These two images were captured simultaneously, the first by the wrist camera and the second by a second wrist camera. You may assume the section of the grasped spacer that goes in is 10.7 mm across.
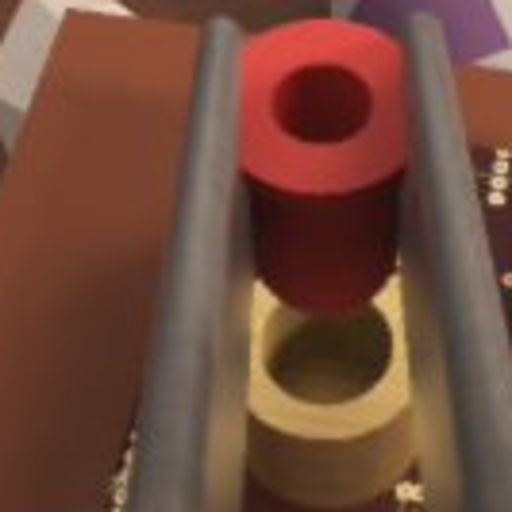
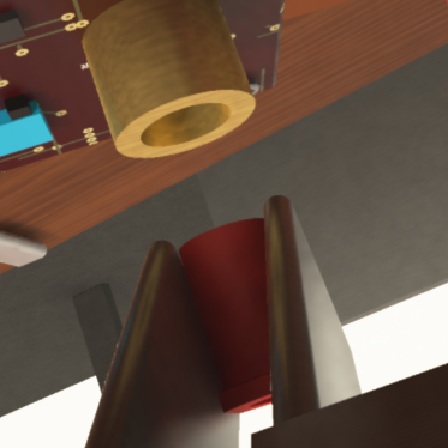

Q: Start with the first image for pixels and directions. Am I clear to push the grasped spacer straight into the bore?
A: Yes. It's lined up and straight, so guide it straight in.
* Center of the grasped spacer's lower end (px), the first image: (325, 253)
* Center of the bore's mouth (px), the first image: (326, 344)
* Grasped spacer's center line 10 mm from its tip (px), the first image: (323, 178)
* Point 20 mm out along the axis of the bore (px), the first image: (322, 210)
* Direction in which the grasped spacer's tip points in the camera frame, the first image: [0.02, 0.60, 0.80]
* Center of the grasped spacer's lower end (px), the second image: (223, 237)
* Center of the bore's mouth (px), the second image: (186, 125)
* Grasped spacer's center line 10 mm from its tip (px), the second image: (252, 320)
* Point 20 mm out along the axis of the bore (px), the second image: (241, 285)
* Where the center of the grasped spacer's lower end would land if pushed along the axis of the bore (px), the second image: (185, 125)
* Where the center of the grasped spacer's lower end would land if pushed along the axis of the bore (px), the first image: (327, 344)

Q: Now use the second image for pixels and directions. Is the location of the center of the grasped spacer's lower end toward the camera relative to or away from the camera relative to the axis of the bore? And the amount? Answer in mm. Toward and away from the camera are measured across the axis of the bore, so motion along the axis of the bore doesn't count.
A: 0.0 mm
